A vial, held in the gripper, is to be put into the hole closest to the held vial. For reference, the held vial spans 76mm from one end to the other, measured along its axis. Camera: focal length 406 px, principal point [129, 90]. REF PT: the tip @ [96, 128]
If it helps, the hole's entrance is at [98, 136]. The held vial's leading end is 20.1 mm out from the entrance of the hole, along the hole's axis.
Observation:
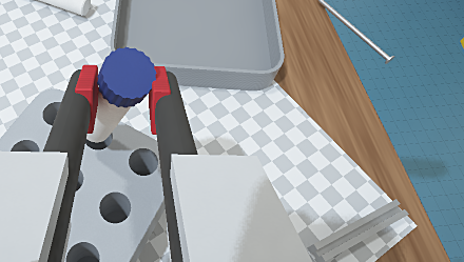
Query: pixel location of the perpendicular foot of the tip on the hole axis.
[96, 119]

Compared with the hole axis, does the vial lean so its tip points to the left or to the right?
Left

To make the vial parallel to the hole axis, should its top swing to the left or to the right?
Left

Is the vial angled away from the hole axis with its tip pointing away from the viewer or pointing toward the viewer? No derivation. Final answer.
Away

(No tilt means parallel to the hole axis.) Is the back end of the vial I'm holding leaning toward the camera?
Yes.

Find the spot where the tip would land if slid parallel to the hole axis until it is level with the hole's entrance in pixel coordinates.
[98, 144]

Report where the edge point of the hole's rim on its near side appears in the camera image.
[99, 149]

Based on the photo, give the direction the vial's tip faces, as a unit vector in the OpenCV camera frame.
[-0.23, 0.34, 0.91]

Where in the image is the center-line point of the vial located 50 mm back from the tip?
[115, 96]

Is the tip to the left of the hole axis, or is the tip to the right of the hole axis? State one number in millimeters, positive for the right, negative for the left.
-0.8

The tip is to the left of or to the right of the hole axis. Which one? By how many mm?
Left, 0.8 mm

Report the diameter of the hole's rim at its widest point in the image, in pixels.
29 px

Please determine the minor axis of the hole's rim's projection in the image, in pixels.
26 px

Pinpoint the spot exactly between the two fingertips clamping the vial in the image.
[123, 85]

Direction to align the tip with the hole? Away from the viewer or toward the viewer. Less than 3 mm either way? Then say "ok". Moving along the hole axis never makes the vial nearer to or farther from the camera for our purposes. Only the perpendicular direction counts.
Away

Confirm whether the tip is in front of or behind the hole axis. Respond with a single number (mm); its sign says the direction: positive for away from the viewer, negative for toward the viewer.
-4.9

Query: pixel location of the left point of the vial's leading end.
[82, 129]

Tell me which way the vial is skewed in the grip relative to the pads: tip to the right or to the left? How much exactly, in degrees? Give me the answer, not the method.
Left, 12.6°

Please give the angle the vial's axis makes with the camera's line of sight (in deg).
17.3°
